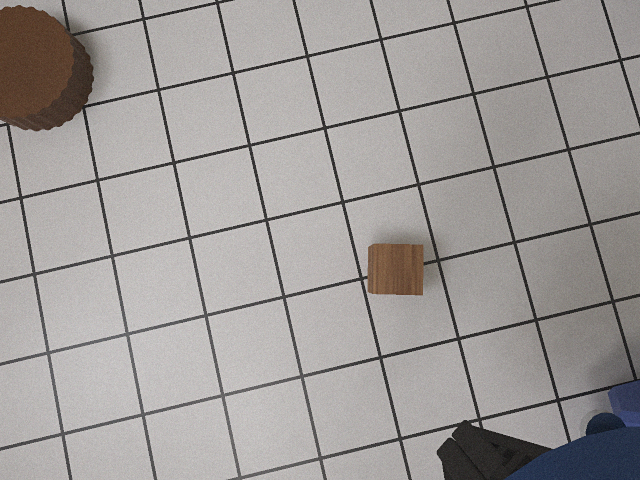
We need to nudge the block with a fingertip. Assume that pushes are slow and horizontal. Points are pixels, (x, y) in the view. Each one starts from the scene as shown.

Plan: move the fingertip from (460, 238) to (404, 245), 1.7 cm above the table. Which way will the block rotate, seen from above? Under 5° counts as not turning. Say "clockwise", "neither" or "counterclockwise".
counterclockwise

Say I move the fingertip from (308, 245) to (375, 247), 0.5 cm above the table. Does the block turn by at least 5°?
Yes.

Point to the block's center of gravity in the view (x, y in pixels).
(393, 269)
